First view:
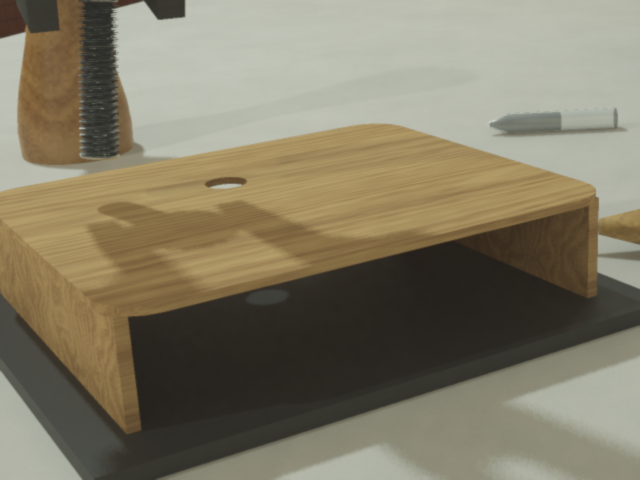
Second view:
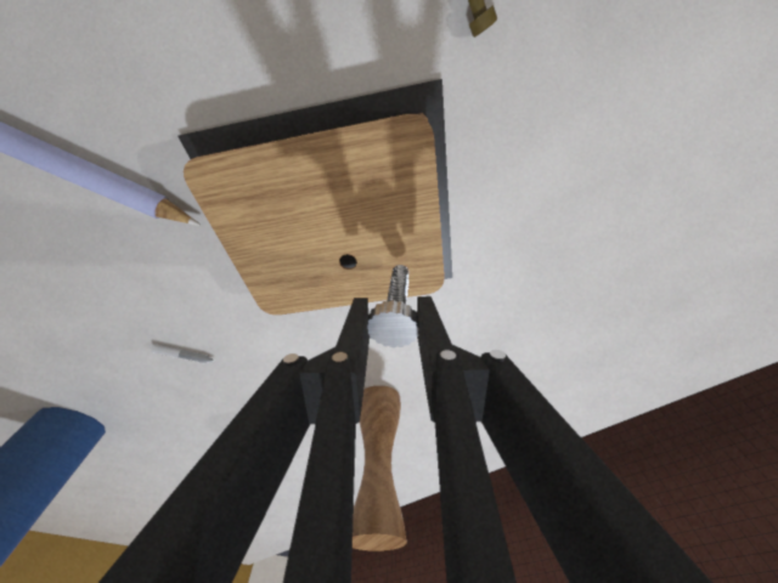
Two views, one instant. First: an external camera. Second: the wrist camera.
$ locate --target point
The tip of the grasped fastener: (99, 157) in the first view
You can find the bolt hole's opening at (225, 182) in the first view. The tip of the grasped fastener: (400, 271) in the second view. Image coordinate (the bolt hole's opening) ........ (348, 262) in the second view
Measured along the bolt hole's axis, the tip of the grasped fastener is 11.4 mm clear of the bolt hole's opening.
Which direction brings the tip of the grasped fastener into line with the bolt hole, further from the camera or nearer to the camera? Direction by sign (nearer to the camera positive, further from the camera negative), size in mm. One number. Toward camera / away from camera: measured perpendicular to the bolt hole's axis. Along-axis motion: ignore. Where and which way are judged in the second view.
-3.7
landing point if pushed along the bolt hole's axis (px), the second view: (399, 260)
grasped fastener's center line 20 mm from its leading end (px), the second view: (397, 293)
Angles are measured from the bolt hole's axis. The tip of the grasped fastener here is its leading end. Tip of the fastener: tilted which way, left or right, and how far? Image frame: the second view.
6° to the right
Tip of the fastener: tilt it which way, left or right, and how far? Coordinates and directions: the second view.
6° to the left
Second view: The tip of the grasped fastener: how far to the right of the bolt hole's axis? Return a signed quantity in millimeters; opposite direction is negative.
31.2
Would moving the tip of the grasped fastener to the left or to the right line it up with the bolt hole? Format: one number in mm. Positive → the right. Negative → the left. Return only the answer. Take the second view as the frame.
-31.2
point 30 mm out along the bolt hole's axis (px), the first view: (215, 67)
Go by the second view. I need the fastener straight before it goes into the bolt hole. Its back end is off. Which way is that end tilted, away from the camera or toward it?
Away from the camera.
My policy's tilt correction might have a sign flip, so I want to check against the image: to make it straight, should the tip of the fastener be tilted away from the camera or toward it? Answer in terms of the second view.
The tip should be tilted away from the camera.
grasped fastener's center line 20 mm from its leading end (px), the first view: (98, 75)
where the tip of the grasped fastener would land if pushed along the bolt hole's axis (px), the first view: (105, 201)
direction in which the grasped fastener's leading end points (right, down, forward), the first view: [-0.03, 0.97, 0.24]
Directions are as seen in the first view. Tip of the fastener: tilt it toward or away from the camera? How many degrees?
Away, 5°
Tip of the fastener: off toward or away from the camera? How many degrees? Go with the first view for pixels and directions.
Toward, 5°
